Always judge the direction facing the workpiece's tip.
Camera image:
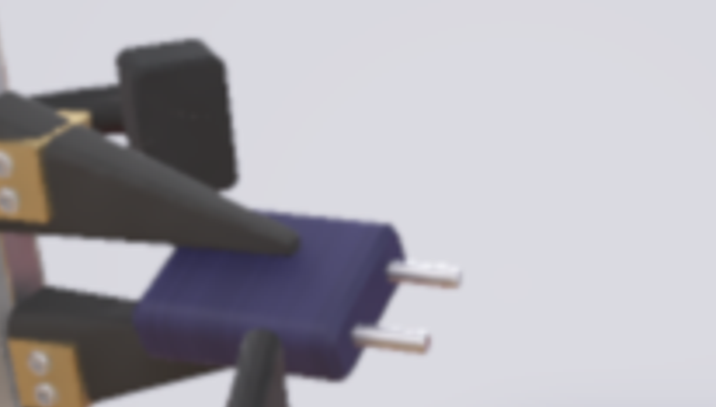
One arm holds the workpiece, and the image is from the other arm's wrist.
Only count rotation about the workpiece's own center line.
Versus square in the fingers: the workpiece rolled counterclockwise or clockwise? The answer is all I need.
counterclockwise

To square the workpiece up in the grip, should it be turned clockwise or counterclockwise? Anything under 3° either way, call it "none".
clockwise
